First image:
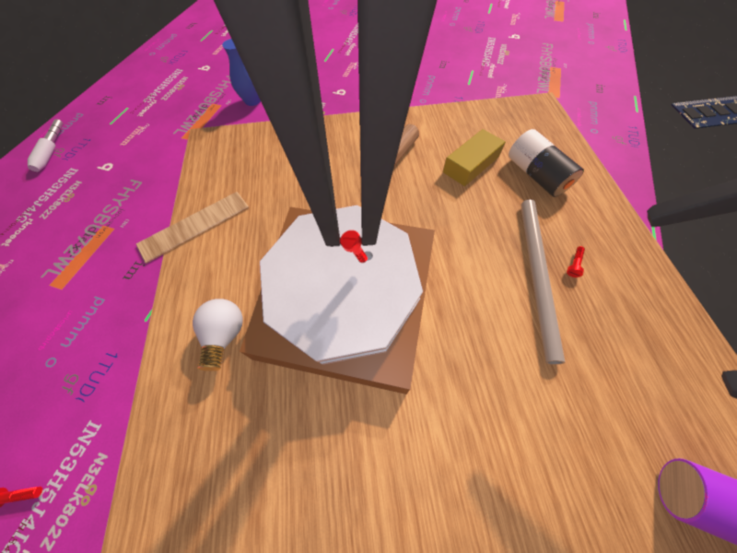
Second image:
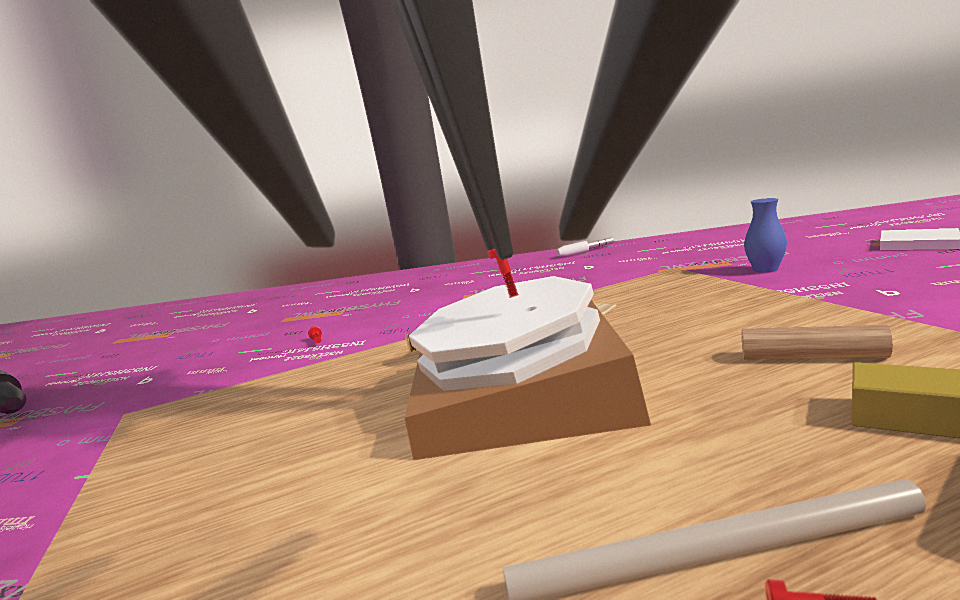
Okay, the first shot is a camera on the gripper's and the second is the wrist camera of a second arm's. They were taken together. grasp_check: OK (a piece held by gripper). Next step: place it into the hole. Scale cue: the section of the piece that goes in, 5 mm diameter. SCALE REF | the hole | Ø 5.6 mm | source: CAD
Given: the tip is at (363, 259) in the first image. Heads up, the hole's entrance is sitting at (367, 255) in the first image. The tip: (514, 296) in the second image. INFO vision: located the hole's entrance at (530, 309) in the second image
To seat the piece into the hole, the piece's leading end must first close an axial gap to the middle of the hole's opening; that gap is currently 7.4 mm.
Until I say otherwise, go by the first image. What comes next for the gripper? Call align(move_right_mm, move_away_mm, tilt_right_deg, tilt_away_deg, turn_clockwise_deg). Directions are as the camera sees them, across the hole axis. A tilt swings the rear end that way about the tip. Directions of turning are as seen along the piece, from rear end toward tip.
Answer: align(2.6, 4.9, 12, -1, 0)
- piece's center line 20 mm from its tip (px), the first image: (351, 241)
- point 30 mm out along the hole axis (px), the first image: (364, 227)
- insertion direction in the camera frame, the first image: [0.04, 0.36, 0.93]
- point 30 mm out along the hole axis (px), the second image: (512, 244)
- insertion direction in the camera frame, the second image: [0.28, 0.92, 0.26]
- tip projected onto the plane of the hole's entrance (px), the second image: (518, 311)
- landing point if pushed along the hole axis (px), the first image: (363, 264)
